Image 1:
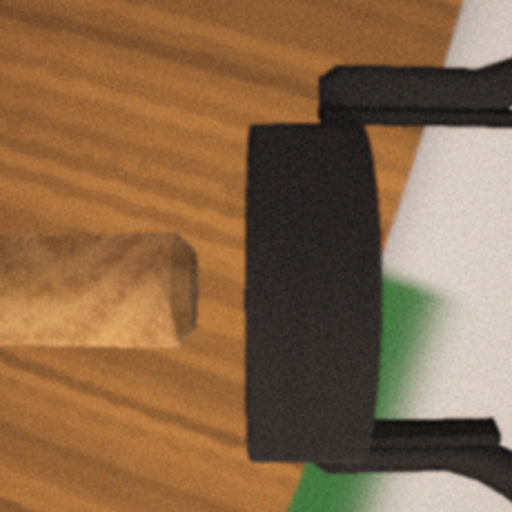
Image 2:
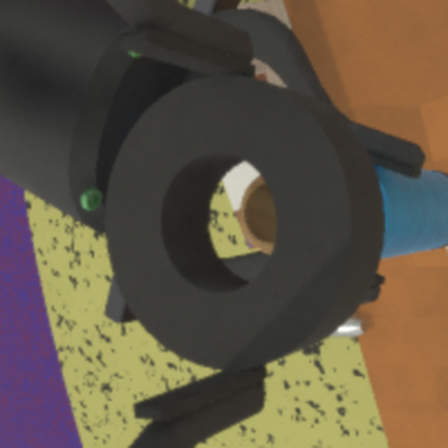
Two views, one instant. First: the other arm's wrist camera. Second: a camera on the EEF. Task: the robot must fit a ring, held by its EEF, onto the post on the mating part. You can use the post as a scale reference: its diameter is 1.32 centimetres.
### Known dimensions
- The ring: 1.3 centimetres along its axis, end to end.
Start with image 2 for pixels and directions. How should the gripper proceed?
Move the ring 2 mm farther from the camera. Then push it straight on.
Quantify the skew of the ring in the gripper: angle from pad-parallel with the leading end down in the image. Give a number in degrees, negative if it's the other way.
0
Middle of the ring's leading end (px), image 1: (251,292)
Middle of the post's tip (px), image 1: (194,289)
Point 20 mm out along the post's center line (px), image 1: (371,289)
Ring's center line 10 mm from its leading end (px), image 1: (337,293)
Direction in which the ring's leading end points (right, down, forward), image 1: [-1.00, 0.00, 0.10]
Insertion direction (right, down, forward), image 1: [-1.00, 0.00, 0.10]
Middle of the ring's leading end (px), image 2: (261,221)
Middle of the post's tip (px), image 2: (269,212)
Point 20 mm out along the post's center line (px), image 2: (199,214)
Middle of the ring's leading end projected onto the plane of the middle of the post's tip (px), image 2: (280,220)
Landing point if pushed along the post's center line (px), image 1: (196,292)
